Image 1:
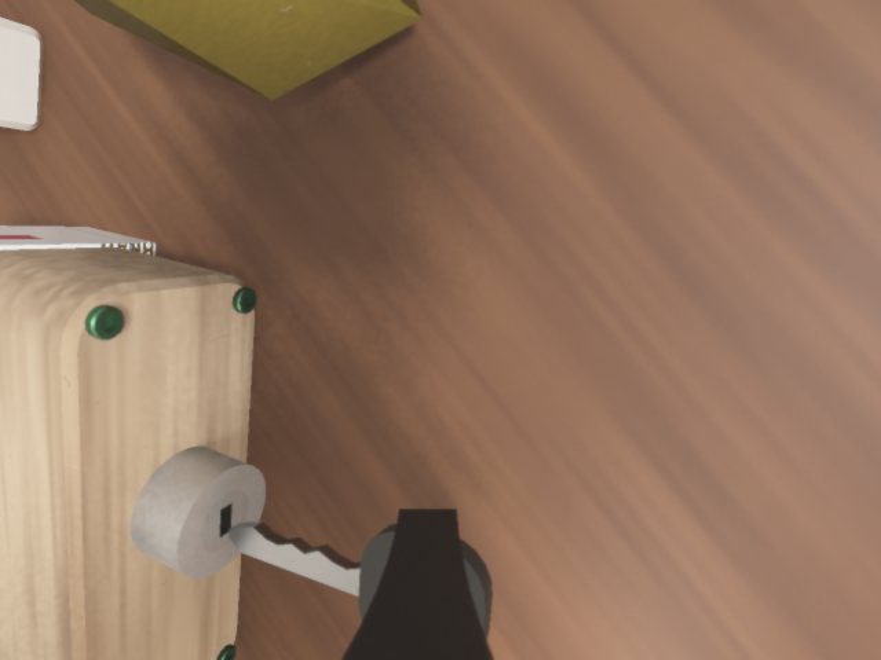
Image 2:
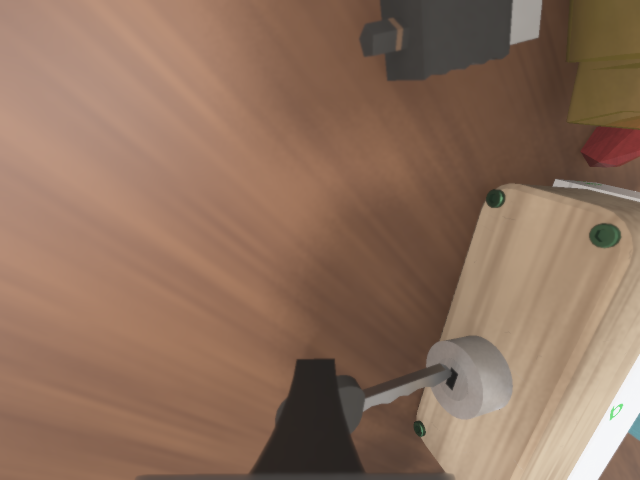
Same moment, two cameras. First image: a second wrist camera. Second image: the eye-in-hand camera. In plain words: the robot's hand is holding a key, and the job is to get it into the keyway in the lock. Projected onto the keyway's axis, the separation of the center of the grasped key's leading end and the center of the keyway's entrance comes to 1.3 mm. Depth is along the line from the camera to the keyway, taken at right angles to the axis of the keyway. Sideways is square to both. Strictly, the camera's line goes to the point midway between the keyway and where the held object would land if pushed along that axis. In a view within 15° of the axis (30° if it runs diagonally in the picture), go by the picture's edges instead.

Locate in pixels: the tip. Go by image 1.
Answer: [234, 530]
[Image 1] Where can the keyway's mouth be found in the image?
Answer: [225, 520]
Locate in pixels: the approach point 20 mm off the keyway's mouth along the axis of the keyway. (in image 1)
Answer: [309, 559]
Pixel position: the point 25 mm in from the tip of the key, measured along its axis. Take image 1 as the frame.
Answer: [340, 567]
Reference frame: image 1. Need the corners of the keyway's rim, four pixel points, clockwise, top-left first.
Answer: [220, 509], [232, 502], [230, 530], [219, 538]
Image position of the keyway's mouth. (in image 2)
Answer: [451, 378]
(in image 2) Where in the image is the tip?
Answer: [448, 371]
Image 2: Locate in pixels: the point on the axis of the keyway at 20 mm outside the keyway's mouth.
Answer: [397, 393]
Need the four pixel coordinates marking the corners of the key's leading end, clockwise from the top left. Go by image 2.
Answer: [446, 365], [452, 372], [450, 376], [444, 369]
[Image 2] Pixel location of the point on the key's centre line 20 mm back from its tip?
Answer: [392, 391]
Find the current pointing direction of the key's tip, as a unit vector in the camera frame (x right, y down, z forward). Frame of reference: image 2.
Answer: [0.91, -0.13, 0.39]
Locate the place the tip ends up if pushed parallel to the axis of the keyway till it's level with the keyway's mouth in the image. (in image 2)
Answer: [451, 370]
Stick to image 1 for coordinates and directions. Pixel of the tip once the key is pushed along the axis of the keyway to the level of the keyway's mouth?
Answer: [229, 527]
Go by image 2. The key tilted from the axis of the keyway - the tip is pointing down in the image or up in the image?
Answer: up
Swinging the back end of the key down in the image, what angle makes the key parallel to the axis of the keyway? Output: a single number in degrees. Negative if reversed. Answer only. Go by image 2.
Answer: -4
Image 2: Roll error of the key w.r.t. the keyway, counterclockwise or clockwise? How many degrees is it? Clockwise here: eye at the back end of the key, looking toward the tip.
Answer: 4° clockwise
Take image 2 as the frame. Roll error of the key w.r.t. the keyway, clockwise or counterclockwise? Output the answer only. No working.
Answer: clockwise
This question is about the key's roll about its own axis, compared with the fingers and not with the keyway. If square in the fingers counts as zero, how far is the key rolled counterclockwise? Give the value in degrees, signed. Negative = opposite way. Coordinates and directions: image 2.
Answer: -11
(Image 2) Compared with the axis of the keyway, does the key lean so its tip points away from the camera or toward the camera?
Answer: toward
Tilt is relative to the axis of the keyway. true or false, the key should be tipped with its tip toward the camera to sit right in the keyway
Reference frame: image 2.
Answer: false
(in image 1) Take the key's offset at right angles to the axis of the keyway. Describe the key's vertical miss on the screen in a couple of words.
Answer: Too far down
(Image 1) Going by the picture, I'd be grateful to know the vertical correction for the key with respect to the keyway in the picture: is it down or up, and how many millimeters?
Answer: Up, 1 mm
